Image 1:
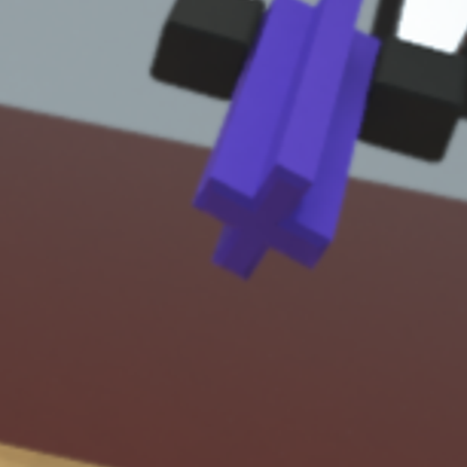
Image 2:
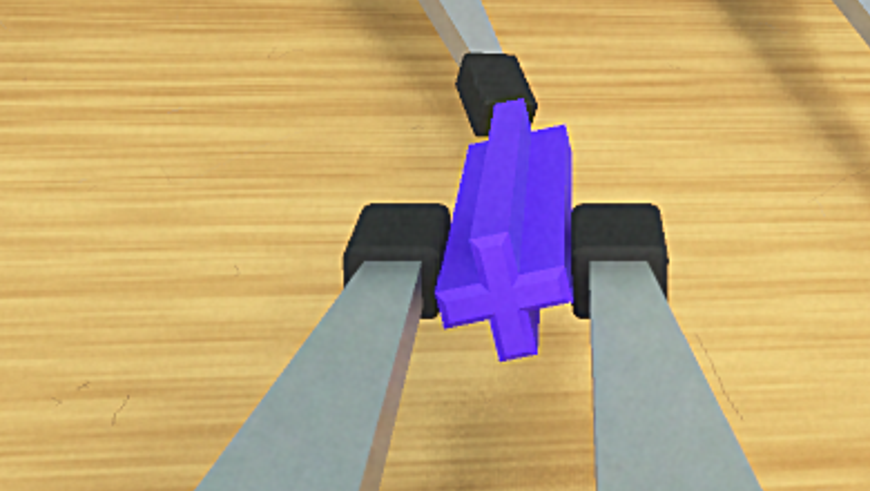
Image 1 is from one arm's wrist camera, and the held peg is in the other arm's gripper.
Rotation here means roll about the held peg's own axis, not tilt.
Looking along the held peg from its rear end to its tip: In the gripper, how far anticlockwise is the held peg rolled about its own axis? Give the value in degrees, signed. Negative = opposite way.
12
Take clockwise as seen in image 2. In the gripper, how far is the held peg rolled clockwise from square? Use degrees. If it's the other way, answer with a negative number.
-12
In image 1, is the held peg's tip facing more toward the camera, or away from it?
Toward
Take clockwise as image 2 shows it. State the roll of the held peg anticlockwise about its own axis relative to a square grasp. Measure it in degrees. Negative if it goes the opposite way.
12
